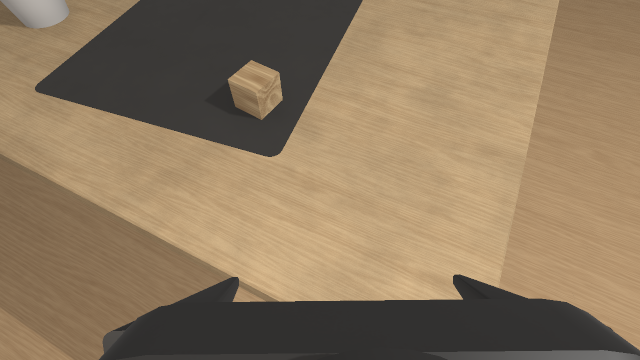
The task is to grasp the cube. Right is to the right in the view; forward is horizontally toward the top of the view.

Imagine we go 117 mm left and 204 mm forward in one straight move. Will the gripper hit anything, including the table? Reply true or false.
false
